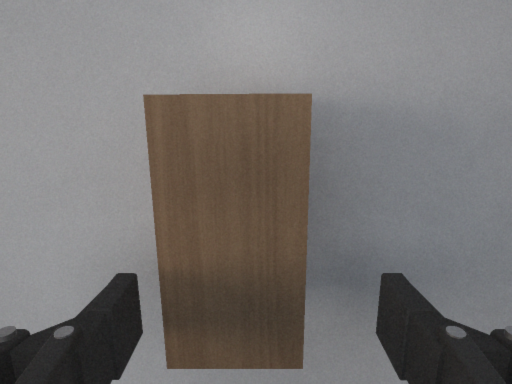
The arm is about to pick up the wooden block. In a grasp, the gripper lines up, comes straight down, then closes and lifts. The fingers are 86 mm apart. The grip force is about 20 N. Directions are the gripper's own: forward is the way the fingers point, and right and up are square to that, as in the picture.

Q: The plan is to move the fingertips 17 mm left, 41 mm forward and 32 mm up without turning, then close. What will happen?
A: It's held firmly, and lifts cleanly.

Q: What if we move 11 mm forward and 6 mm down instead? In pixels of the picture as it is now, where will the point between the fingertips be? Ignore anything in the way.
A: (258, 301)
